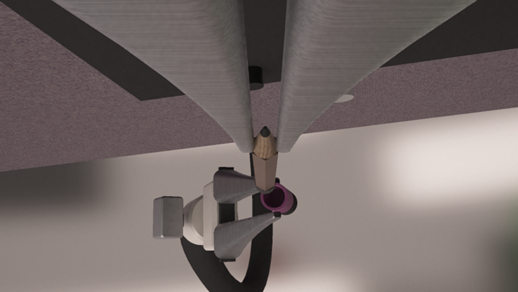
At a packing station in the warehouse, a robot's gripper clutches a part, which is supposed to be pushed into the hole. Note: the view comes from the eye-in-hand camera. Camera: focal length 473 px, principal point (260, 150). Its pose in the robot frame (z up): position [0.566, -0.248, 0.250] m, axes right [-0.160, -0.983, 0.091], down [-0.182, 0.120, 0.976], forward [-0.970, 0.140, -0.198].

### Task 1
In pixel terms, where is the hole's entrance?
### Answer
(274, 196)
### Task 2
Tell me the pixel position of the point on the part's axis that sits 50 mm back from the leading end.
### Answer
(265, 163)
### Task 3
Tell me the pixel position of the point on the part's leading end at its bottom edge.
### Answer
(265, 192)
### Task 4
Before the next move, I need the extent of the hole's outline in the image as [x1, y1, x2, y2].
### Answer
[263, 185, 284, 207]
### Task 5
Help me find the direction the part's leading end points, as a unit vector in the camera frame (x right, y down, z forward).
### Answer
[0.01, 0.24, 0.97]
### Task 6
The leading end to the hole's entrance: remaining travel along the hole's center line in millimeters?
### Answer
Hard to tell when looking along the axis: probably 41 to 73 mm. A side view would help.
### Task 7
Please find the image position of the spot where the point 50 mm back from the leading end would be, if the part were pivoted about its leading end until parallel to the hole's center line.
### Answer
(241, 168)
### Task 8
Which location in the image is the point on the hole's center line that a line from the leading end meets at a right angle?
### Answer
(252, 183)
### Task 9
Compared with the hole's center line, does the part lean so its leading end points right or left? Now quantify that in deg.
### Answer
left, 12°
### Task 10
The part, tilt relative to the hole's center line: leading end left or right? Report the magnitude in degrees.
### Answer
left, 12°
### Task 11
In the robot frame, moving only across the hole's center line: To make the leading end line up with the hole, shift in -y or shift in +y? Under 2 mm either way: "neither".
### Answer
+y
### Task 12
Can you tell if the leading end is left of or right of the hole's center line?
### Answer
right
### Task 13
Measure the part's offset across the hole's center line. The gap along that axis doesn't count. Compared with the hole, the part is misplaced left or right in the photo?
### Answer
Right
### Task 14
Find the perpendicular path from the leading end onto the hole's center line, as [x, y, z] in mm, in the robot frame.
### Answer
[-0.3, 6.7, -0.8]
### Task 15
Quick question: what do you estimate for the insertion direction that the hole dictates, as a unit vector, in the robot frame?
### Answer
[-1.00, -0.05, 0.02]
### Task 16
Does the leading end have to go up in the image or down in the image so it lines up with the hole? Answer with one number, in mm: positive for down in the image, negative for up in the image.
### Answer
0
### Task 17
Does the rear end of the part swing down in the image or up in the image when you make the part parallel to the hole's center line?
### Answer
down
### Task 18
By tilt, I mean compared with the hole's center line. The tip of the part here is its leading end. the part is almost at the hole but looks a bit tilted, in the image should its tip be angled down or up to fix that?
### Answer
its tip should be angled up.
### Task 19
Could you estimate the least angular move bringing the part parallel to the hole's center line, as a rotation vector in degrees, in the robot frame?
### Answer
[0, -1, 12]
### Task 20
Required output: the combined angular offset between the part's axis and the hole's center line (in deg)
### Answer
12°
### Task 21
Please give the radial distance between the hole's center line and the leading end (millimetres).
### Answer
7 mm
